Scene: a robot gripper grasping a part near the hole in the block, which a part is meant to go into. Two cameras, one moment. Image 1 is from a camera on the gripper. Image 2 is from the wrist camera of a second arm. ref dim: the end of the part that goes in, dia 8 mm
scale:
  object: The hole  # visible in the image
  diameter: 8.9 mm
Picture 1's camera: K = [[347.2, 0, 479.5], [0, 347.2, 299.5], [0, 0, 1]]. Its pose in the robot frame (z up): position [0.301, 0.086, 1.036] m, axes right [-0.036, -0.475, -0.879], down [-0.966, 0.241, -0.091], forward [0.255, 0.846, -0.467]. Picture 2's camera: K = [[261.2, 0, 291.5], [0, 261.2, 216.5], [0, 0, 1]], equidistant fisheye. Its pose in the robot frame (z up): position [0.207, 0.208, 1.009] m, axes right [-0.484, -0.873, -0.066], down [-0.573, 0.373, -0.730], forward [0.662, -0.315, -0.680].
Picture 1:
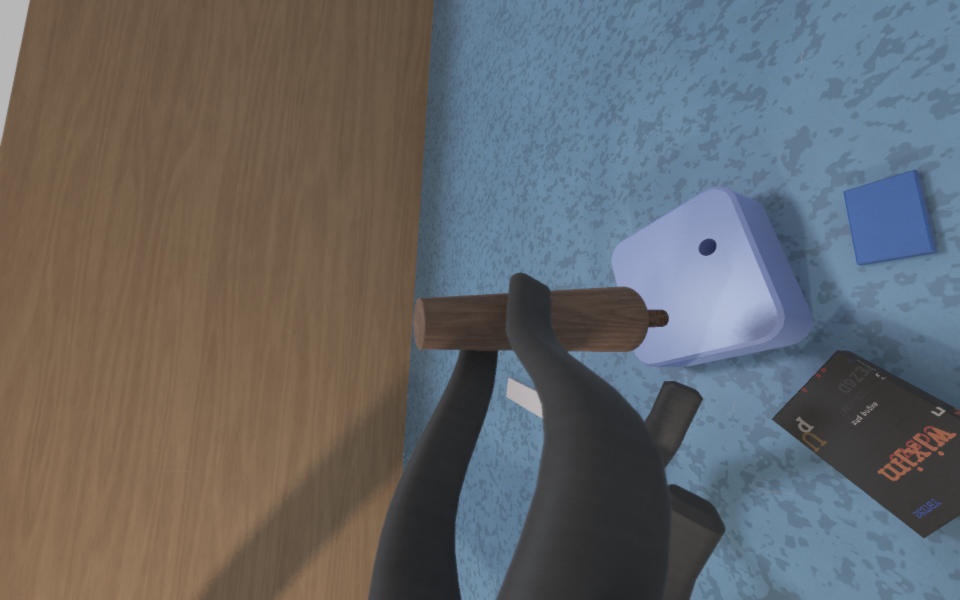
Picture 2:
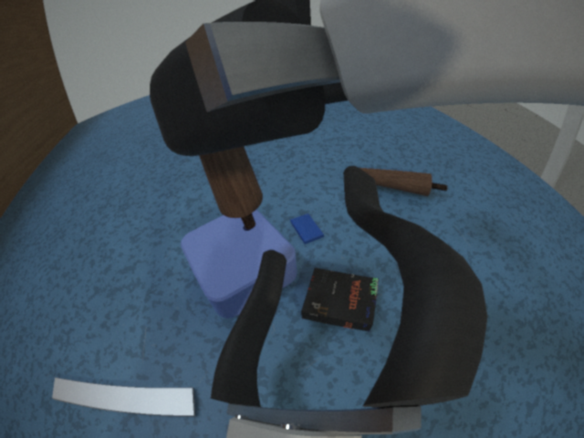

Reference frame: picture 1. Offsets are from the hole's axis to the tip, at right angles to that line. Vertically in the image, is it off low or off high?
Low

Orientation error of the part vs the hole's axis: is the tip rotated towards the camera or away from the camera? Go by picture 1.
towards

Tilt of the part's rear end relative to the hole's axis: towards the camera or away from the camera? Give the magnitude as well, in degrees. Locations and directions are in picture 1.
away, 4°

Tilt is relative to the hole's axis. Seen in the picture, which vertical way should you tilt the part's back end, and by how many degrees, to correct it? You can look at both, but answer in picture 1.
Up, 6°

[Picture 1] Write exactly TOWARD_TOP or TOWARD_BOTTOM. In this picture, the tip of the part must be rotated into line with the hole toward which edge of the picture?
TOWARD_BOTTOM

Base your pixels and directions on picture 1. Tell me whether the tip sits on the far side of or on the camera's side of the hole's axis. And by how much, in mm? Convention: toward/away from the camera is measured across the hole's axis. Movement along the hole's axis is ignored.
camera's side, 12.3 mm

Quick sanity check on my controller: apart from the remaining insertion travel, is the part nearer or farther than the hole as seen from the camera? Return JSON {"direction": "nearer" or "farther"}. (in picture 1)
{"direction": "nearer"}
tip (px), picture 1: (661, 318)
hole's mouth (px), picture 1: (707, 247)
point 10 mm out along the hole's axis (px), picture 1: (695, 243)
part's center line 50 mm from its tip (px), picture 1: (569, 320)
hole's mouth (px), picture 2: (247, 227)
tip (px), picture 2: (250, 225)
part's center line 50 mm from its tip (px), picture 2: (226, 165)
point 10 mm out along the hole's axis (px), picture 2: (245, 218)
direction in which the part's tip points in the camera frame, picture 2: [0.14, 0.65, 0.75]
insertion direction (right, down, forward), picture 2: [0.07, 0.73, 0.68]
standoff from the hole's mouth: 37.9 mm
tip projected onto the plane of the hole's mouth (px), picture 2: (259, 260)
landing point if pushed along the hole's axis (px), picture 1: (710, 323)

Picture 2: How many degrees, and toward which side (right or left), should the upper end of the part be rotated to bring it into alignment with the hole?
6° to the right

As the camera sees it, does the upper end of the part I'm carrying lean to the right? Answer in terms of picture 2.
No
